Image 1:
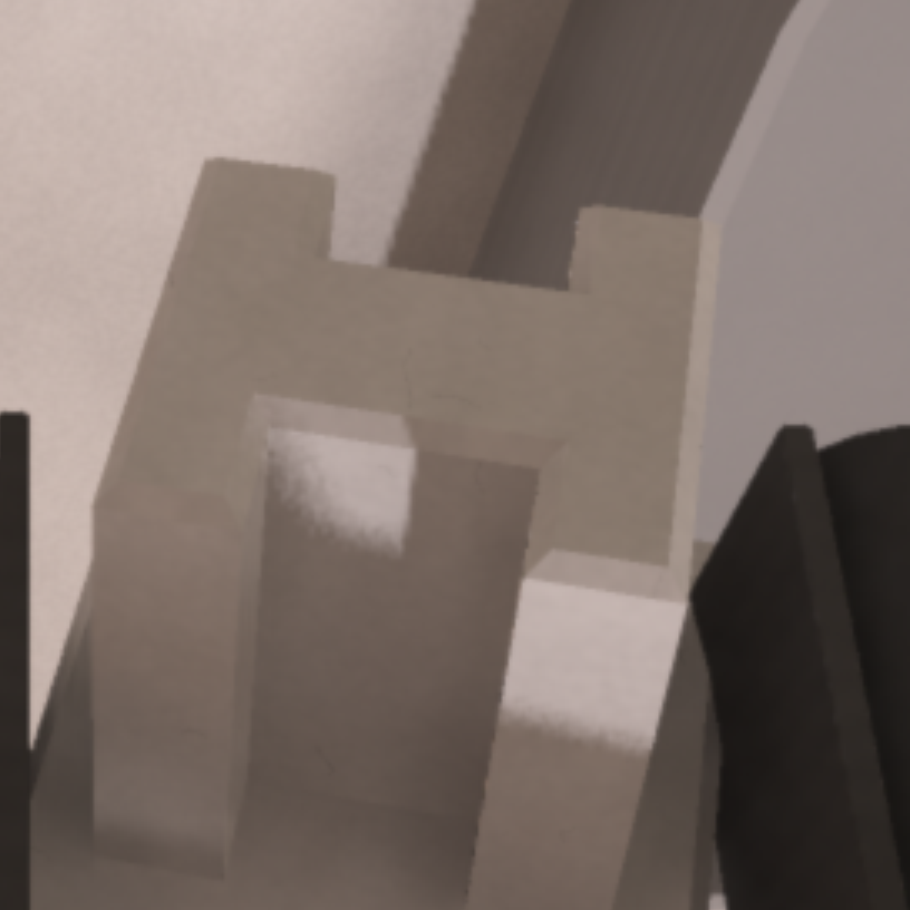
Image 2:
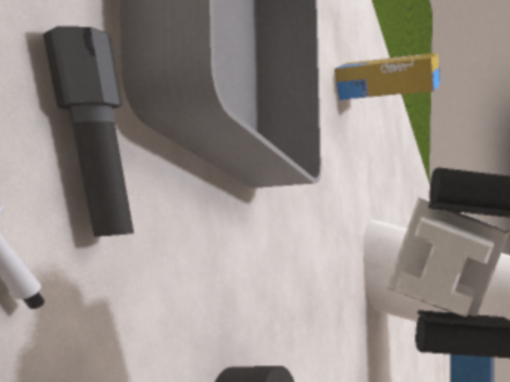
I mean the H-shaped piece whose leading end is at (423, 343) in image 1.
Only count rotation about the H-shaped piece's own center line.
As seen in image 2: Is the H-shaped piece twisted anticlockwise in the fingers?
No

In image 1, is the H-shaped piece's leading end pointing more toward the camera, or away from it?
Toward

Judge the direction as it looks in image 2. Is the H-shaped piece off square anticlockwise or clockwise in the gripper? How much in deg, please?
Clockwise, 15°

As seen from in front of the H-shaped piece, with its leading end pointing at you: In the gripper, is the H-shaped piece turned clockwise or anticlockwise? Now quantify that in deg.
Clockwise, 15°
